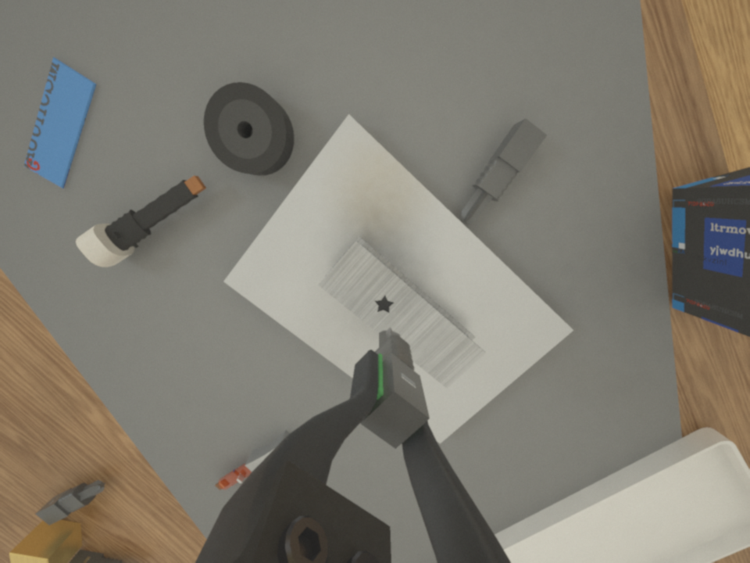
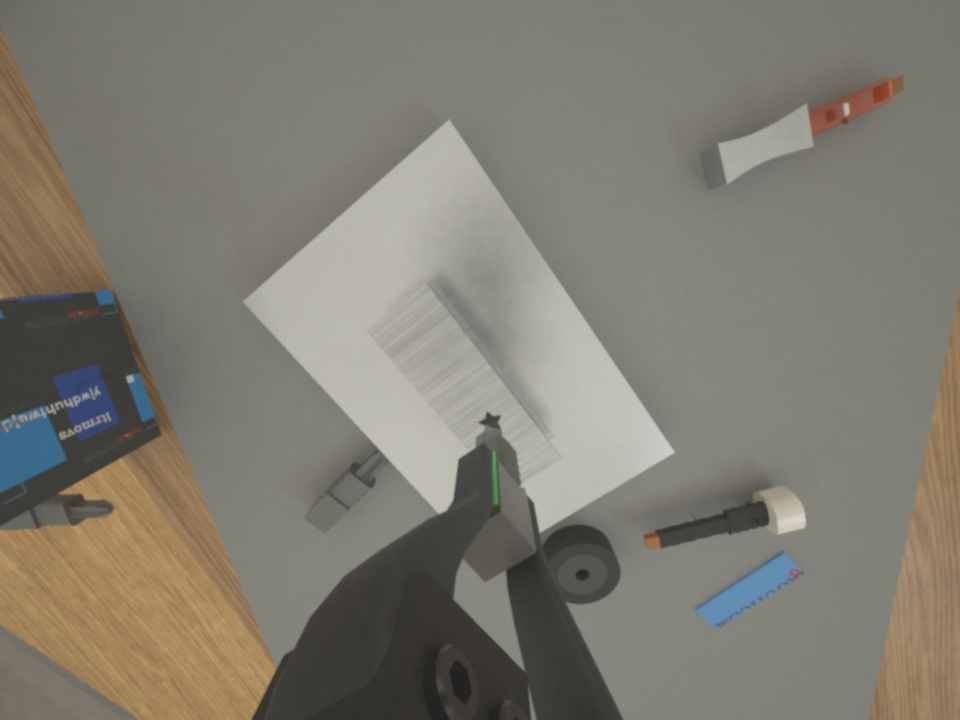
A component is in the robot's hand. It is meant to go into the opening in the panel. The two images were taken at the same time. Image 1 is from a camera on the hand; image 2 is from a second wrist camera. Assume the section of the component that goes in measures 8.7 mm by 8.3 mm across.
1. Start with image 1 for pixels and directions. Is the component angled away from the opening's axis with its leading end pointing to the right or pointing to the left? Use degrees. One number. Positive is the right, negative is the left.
0.0
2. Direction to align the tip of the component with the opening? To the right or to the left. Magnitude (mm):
left, 1.4 mm
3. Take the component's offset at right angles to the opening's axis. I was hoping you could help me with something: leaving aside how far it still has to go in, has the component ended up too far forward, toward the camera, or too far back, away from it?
back
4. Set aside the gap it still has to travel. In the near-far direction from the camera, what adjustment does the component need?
Move it nearer the camera.
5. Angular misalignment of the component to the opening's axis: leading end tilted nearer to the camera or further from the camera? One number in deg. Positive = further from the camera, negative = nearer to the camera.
0.0
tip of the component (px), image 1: (388, 332)
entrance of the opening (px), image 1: (384, 304)
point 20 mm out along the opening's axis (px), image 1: (384, 321)
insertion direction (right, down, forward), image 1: [0.01, -0.29, 0.96]
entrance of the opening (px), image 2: (490, 422)
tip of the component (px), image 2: (490, 431)
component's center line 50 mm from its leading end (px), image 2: (492, 543)
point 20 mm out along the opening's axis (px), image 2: (491, 448)
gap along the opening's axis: 19.2 mm
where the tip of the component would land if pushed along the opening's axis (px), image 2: (489, 408)
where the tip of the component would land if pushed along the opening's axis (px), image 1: (387, 315)
